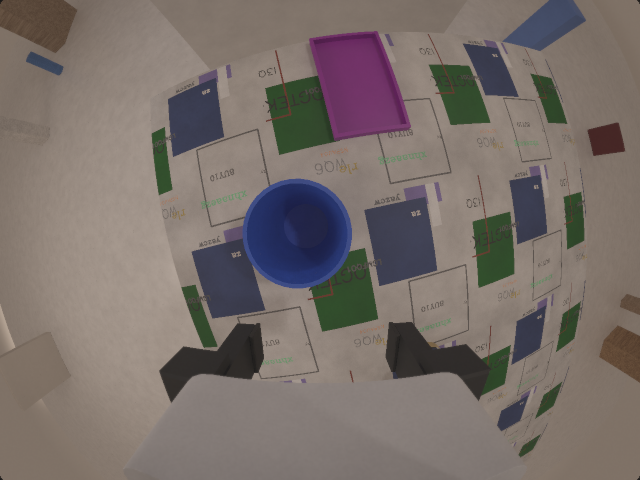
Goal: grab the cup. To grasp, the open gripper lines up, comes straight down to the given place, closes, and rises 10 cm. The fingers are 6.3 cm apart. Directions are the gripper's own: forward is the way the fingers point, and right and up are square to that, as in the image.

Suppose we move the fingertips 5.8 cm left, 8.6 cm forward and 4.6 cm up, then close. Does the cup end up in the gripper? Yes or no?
Yes

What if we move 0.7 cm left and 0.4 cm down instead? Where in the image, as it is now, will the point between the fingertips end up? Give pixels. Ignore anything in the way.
(311, 349)

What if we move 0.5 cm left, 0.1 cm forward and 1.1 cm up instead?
(315, 321)

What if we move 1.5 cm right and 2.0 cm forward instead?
(350, 324)

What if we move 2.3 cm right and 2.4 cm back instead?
(380, 369)

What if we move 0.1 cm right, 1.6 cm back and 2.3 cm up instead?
(327, 314)

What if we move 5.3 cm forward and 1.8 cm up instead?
(324, 279)

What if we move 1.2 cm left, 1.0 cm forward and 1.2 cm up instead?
(301, 313)

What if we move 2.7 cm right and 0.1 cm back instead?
(379, 341)
